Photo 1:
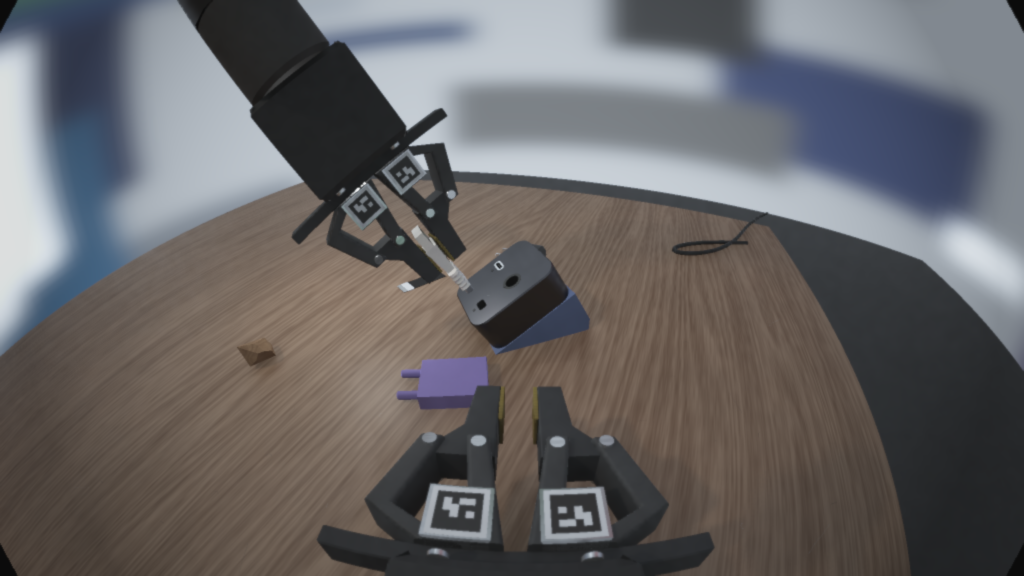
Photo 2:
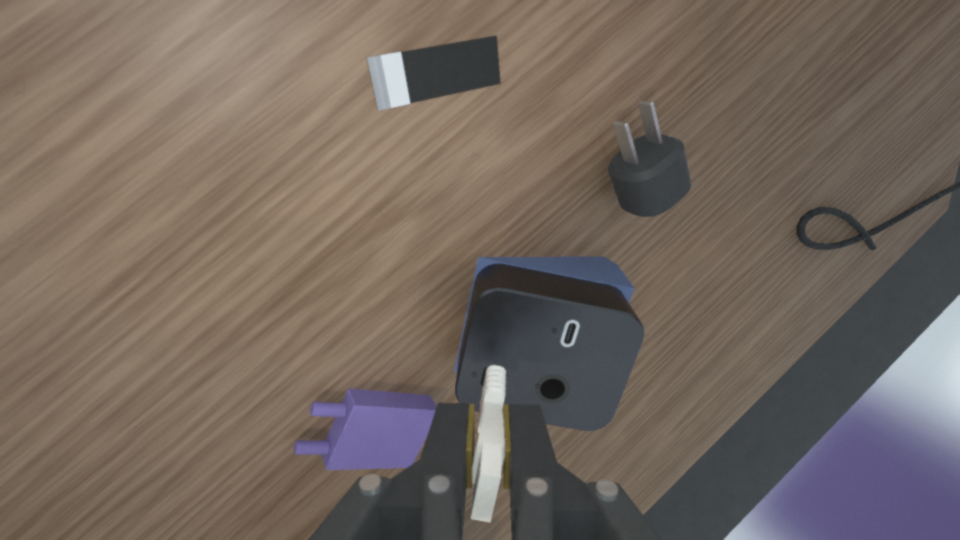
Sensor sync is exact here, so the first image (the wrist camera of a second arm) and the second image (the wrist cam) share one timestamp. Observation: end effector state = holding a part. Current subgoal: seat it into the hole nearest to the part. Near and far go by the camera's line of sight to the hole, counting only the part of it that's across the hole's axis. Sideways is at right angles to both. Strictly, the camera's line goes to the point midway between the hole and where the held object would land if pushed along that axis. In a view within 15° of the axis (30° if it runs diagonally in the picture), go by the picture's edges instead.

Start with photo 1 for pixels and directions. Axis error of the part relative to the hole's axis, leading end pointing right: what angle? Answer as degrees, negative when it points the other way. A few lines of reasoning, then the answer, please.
Leading end at [469, 289]
50 mm back along its center line: [416, 232]
If it were straight, that would be at [419, 230]
The difference has a component of 3.6 px left
At about 1.83 px/mm, that's 3.6 / 1.83 = 2.0 mm
Its back end leans asin(2.0 / 50) = 2° that way, so its leading end points right
Final answer: 2
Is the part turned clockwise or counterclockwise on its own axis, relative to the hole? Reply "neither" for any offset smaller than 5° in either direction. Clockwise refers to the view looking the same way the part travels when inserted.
neither
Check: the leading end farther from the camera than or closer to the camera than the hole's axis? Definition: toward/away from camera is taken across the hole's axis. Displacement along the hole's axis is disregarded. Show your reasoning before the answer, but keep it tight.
Photo 1: leading end at [469, 289], hole at [481, 304]
Photo 2: leading end at [493, 376], hole at [489, 377]
Let g be the gap along the axis, d the offset away from photo 1's camera, and s the offset to the right in photo 1
s ≈ 0.6 mm
In photo 1 it looks 12.0 mm out along the axis: 0.82 g + 0.57 d = 12.0
In photo 2 it looks -0.2 mm out along the axis: 0.57 g - 0.82 d + 0.08 s = -0.2
Solving: g = 9.7 mm, d = 7.1 mm
Final answer: Farther
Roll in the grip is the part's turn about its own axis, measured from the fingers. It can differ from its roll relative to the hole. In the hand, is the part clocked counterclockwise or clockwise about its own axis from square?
Clockwise
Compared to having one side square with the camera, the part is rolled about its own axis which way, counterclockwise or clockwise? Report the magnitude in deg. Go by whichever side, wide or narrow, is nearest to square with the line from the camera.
Hard to tell from this view: somewhere between 26° clockwise and 8° counterclockwise. A closer look or another angle would help.
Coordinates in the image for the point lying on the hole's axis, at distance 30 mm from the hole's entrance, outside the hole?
[453, 271]
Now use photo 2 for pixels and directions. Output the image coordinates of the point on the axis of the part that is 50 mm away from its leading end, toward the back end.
[485, 497]
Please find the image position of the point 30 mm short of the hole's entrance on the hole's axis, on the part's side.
[488, 434]
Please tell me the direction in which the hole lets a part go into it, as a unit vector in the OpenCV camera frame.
[0.03, -0.37, 0.93]
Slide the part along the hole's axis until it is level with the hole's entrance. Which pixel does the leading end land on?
[493, 360]
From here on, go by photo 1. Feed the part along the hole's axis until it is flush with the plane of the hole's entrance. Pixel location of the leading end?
[478, 299]
